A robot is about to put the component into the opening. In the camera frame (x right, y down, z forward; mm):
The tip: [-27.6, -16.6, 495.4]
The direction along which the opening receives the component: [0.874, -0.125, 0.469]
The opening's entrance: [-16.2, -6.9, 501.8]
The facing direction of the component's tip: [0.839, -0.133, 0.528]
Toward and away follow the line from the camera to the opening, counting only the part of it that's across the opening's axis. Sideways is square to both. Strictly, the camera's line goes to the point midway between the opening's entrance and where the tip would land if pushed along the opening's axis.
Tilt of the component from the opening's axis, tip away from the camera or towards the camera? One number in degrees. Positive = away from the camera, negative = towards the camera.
3.9
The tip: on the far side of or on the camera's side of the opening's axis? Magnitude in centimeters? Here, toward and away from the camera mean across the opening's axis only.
Camera's side, 0.06 cm
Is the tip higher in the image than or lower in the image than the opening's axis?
Higher
